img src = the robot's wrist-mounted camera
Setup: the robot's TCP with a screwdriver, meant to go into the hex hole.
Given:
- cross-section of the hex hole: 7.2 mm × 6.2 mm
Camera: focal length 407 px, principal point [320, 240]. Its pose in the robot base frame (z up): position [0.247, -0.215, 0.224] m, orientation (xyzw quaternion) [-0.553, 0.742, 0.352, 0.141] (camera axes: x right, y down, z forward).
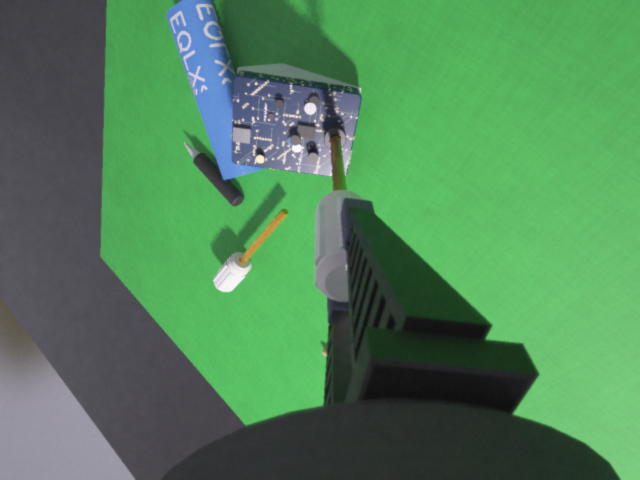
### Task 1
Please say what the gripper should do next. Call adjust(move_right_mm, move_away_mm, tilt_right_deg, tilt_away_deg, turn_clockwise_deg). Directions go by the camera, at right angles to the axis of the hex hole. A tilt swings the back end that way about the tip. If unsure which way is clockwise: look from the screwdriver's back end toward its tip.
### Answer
adjust(-0.1, 0.0, 0, 0, 0)
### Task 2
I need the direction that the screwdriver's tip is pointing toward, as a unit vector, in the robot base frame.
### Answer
[0.35, 0.49, -0.80]
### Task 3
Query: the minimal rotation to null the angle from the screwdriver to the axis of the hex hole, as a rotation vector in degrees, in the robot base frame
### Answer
[0, 0, 0]
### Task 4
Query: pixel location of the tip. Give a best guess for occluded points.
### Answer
[335, 140]
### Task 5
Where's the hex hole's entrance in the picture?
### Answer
[335, 139]
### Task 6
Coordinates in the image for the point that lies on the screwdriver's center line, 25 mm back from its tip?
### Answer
[336, 156]
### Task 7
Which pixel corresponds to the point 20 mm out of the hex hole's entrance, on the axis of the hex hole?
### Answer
[336, 152]
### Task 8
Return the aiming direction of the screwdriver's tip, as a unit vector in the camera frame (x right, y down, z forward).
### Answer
[0.00, -0.55, 0.84]
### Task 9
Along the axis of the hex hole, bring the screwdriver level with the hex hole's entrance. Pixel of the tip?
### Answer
[335, 139]
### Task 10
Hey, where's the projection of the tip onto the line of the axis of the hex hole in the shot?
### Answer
[335, 140]
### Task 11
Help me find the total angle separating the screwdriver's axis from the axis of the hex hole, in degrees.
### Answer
0
